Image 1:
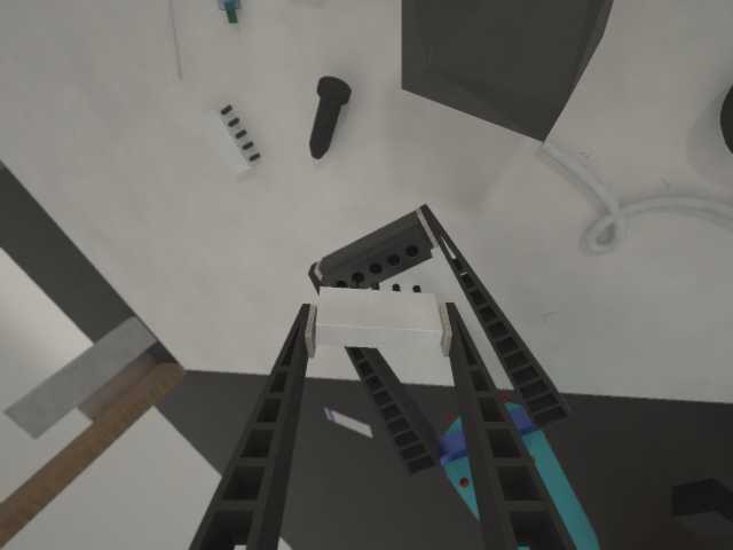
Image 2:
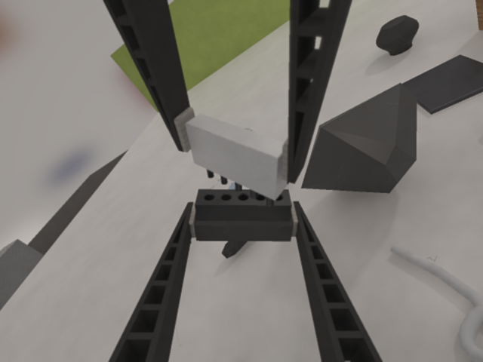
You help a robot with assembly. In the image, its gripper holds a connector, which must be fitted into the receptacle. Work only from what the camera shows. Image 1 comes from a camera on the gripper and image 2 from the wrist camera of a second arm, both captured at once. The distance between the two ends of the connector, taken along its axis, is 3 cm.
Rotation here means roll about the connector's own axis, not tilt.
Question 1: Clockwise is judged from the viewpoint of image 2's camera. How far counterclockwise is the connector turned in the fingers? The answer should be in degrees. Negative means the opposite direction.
-7
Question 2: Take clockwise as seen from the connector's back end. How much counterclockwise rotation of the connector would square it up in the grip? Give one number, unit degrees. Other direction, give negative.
7
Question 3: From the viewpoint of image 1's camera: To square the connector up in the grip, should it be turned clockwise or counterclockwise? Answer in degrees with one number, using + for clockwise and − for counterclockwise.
-7
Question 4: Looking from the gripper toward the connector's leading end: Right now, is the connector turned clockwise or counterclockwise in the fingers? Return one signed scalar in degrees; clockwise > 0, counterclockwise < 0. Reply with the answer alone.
7
